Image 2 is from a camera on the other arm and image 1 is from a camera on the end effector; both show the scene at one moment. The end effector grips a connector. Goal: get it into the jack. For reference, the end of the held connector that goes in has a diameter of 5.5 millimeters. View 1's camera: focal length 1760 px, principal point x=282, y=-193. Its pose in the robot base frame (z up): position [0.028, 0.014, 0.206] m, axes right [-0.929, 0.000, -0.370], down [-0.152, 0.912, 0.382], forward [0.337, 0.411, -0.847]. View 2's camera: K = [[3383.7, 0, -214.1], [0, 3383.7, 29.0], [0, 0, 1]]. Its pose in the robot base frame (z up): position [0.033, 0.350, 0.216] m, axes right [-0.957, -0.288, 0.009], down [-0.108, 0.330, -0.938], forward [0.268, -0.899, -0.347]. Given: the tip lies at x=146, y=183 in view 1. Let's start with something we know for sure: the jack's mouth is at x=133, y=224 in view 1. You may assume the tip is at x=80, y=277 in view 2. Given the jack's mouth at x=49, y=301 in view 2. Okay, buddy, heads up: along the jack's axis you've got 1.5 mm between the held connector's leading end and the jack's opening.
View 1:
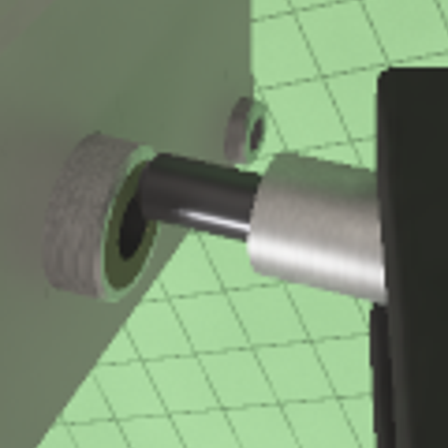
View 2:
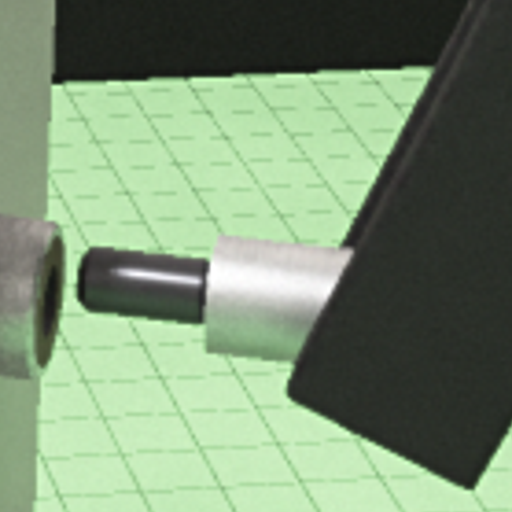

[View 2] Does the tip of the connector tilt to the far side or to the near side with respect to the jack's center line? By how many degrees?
near side, 1°
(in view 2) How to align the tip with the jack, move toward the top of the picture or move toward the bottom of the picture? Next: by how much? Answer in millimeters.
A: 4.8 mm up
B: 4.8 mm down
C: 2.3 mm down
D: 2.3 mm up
C
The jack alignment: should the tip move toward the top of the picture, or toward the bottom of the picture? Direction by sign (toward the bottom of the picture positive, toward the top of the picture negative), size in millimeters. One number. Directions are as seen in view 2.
2.3
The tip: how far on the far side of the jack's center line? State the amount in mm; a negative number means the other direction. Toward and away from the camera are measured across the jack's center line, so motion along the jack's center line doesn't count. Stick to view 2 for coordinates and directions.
4.1
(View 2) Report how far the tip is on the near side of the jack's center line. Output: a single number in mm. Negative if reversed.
-4.1
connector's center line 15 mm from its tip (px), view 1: x=319, y=223
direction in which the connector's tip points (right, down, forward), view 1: [-0.93, -0.13, 0.35]
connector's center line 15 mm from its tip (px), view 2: x=262, y=299
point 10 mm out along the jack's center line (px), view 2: x=171, y=317
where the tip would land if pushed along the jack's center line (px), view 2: x=62, y=275
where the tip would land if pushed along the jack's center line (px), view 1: x=130, y=179
